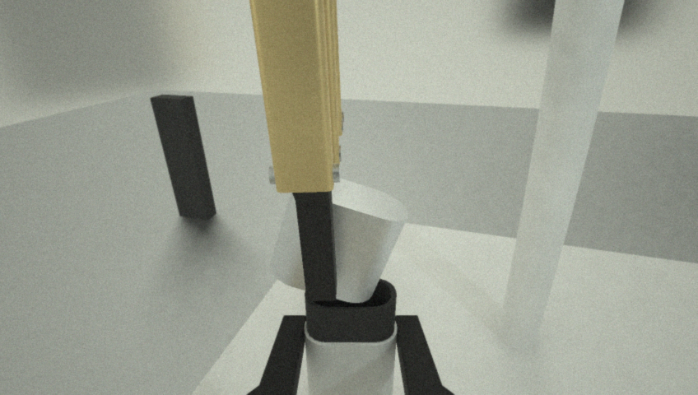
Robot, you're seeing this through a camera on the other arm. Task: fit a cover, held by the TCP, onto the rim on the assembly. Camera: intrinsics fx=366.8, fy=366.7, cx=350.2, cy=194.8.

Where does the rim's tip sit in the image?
[350, 292]

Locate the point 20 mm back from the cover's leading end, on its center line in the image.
[339, 231]

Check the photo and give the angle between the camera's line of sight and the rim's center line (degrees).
51

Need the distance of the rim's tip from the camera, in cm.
14.8 cm

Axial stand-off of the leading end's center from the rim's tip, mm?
9.7 mm

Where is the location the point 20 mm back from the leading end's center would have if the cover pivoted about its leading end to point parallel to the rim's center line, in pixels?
[320, 228]

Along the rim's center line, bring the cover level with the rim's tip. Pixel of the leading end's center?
[323, 296]

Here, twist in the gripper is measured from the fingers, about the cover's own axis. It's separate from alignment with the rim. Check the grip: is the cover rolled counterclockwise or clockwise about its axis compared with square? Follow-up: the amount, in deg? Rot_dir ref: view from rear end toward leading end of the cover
0°

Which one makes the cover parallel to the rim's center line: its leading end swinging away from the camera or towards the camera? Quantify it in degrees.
1° towards

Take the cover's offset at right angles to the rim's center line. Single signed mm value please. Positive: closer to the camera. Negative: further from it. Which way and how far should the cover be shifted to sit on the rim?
-1.6

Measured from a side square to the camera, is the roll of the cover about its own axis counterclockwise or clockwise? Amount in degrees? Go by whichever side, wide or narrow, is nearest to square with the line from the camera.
9° counterclockwise

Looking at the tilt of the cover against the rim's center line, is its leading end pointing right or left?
left

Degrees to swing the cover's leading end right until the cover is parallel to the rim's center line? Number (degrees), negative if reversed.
19

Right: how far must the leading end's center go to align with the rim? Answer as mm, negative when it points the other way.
10.6

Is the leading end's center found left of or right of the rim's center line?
left
